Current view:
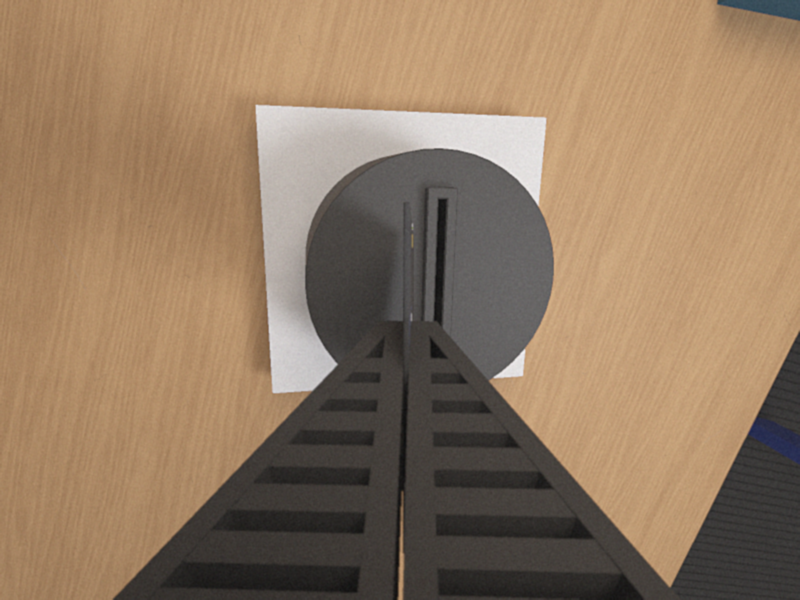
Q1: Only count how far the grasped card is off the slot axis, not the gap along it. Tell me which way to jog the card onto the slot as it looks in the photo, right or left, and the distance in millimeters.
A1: Right, 11.3 millimeters

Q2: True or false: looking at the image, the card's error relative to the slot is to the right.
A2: False

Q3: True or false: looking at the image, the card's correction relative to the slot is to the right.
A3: True

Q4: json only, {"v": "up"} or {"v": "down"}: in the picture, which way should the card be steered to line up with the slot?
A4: {"v": "up"}

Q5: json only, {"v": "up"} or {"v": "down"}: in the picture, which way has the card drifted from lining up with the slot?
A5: {"v": "down"}

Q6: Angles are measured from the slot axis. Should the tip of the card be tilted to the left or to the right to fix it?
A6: The tip should be tilted to the left.

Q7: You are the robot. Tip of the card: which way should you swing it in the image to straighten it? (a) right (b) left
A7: b

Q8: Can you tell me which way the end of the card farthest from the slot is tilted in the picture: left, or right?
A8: Left

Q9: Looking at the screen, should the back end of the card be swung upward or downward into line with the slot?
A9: downward
